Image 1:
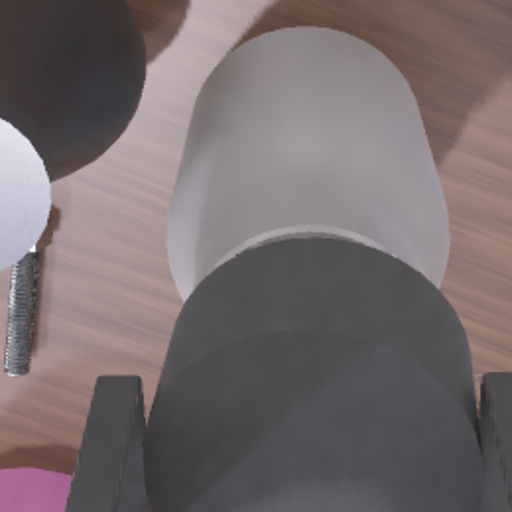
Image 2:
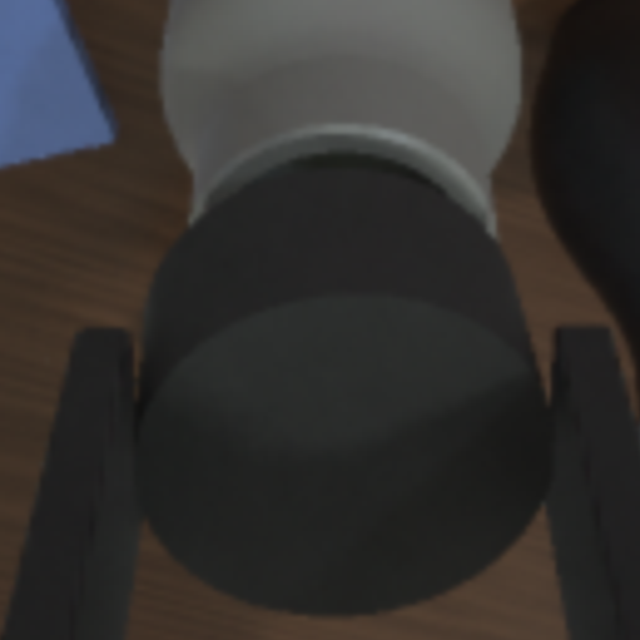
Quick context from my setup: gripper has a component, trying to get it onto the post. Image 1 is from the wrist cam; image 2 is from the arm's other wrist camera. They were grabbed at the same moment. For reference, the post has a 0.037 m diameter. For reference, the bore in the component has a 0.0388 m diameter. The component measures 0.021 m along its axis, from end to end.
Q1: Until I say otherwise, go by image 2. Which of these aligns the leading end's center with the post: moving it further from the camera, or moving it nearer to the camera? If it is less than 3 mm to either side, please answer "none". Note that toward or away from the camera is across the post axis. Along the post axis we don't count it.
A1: none

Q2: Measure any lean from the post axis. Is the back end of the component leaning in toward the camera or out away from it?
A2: toward

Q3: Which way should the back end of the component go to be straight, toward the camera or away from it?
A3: Away from the camera, by 5°.

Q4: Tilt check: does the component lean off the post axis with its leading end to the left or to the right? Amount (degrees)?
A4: 4° left

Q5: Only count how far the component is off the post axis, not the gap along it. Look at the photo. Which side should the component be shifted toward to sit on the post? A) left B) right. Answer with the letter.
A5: B

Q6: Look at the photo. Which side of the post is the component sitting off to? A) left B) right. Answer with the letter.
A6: A
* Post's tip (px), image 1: (309, 340)
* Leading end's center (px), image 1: (319, 367)
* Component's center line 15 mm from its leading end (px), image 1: (313, 440)
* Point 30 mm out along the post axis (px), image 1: (312, 466)
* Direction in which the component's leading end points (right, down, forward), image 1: [0.08, -0.36, 0.93]
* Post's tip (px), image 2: (342, 253)
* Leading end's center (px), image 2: (331, 324)
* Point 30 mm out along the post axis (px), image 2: (343, 458)
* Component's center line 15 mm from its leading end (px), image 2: (341, 420)
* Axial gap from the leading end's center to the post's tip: 10.0 mm
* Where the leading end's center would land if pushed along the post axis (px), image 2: (332, 263)
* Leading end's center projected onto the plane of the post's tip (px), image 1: (318, 331)

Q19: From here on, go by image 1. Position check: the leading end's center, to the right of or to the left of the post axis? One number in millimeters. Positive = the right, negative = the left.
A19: +1.3
